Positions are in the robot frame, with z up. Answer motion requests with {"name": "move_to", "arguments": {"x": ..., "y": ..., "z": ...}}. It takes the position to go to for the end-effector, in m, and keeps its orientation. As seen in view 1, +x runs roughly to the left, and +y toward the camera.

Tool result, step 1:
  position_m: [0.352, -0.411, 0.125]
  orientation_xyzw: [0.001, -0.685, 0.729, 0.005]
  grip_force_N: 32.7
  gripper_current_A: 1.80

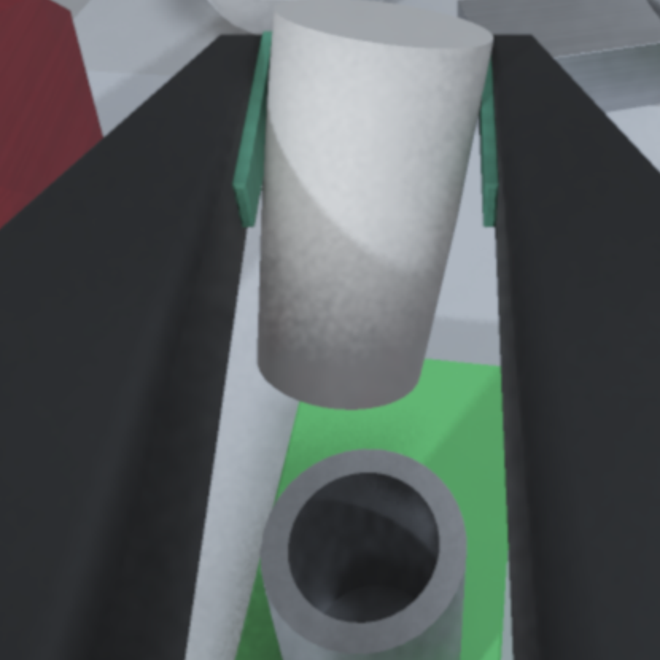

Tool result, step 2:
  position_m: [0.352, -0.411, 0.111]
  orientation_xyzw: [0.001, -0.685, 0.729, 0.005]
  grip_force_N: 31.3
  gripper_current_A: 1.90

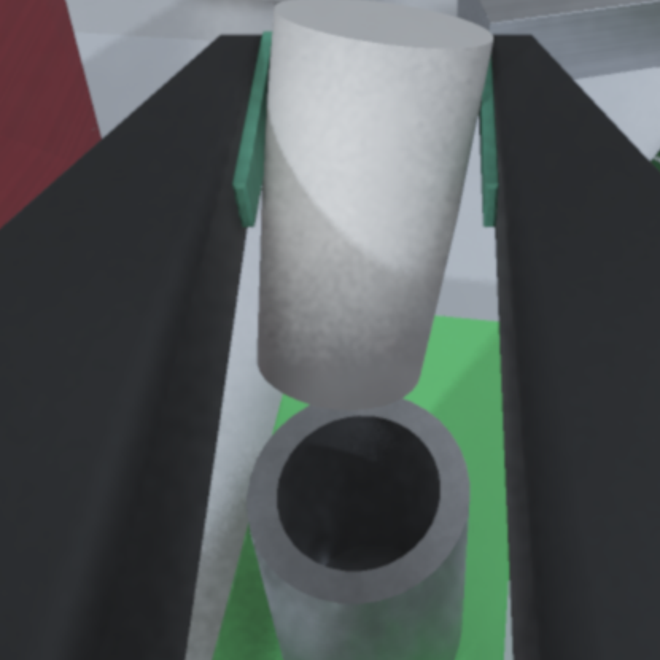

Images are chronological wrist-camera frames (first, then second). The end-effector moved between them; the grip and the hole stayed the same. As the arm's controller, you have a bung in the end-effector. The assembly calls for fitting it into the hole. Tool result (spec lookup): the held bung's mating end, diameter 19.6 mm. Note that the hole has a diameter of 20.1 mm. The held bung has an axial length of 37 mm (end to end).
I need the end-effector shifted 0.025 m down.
{"name": "move_to", "arguments": {"x": 0.352, "y": -0.411, "z": 0.086}}
